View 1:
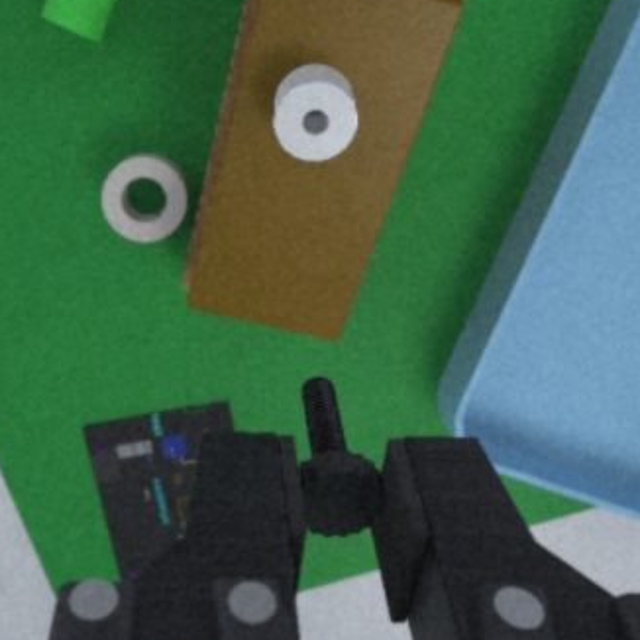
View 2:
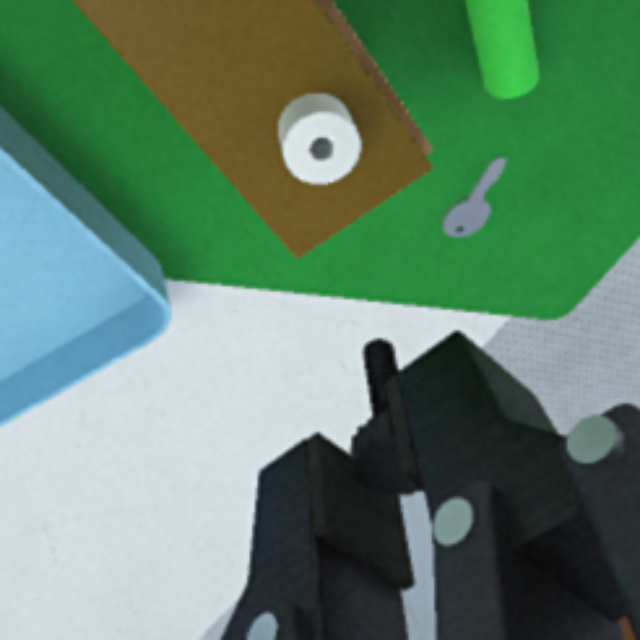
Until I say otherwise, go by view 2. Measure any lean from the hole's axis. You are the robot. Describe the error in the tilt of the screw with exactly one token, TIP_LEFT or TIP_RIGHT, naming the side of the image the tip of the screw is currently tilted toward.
TIP_RIGHT

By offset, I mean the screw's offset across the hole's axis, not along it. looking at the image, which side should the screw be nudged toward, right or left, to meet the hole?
right

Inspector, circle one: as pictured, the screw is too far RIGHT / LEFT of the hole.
Left

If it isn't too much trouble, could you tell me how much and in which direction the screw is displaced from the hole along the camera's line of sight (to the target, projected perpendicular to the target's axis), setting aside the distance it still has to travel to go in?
7.4 mm toward the camera
